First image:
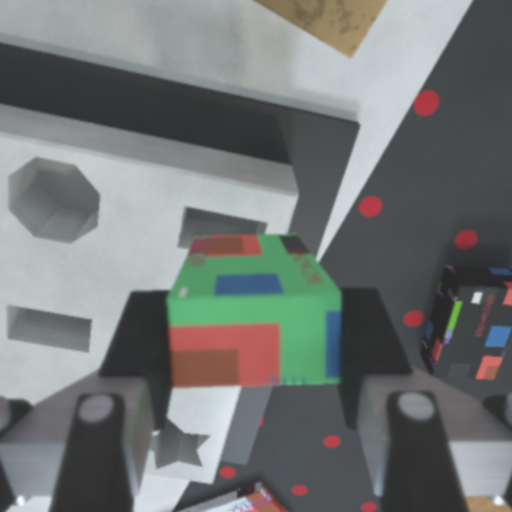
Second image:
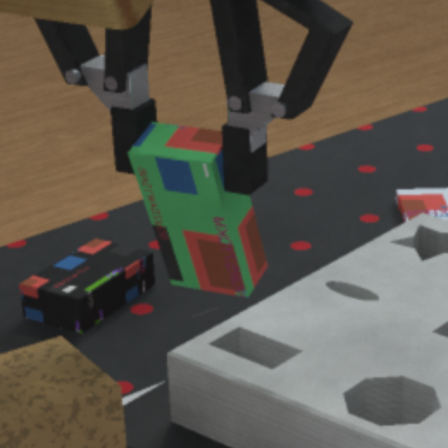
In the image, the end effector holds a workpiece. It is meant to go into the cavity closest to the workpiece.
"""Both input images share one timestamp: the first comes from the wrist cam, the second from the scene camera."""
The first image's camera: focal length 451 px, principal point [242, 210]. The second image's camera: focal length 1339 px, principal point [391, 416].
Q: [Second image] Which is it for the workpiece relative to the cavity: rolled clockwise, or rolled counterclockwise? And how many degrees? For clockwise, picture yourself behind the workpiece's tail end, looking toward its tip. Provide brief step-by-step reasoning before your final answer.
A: Across its tip, its midline runs from [183, 270] to [257, 282]
Matched to the cavity, that would run from [189, 263] to [251, 288]
So it's rolled about 14° counterclockwise
=> counterclockwise, 14 deg
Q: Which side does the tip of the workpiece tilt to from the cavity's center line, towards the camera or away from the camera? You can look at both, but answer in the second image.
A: away
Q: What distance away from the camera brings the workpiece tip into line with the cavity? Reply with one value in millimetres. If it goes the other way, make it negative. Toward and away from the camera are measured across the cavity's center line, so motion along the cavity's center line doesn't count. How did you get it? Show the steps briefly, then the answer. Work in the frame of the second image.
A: The second image: tip at [220, 276], cavity at [255, 347]
The first image: tip at [246, 261], cavity at [221, 235]
Let g be the gap along the axis, d the offset away from the second image's camera, and s the offset to the right in the second image
s ≈ -11.8 mm
In the second image it looks 25.8 mm out along the axis: 0.88 g + 0.48 d + 0.01 s = 25.8
In the first image it looks 8.4 mm across the axis (right is positive): 0.59 d - 0.81 s = 8.4
Solving: g = 30.5 mm, d = -2.0 mm
=> 2.0
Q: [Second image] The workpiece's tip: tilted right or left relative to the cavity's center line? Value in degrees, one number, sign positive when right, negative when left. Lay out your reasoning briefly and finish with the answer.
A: Tip at [220, 276]
50 mm back along its center line: [186, 163]
If it were straight, that would be at [214, 142]
The difference has a component of 27.3 px left
At about 3.01 px/mm, that's 27.3 / 3.01 = 9.1 mm
Its tail end leans asin(9.1 / 50) = 10° that way, so its tip points right
=> 10
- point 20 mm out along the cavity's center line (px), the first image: [218, 263]
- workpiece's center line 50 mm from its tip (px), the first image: [253, 323]
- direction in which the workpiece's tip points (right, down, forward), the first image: [-0.02, -0.13, 0.99]
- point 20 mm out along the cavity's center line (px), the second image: [253, 299]
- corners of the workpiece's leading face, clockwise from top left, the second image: [193, 255], [266, 267], [247, 297], [173, 284]
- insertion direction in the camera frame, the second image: [-0.03, 0.85, 0.52]
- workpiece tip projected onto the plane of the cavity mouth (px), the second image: [223, 350]
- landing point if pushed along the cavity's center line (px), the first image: [246, 217]
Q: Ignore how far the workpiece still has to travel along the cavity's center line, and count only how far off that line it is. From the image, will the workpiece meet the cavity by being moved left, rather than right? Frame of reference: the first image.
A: Yes
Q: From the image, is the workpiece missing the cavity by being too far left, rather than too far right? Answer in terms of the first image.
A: No
